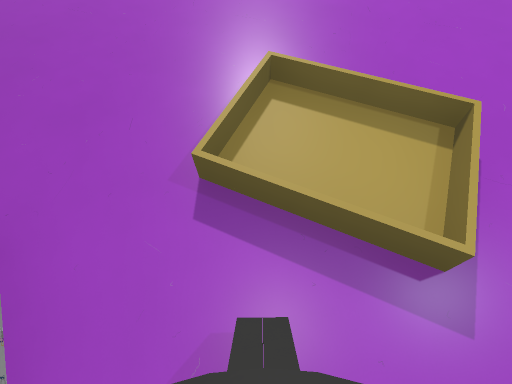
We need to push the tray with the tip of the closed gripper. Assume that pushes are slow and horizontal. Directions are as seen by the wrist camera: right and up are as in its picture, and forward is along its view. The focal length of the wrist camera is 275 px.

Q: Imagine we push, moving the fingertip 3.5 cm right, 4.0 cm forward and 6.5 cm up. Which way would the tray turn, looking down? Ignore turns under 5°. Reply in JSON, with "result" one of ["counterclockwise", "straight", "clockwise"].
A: {"result": "straight"}

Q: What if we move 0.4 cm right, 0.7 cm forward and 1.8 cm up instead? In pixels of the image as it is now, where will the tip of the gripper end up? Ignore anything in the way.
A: (271, 284)
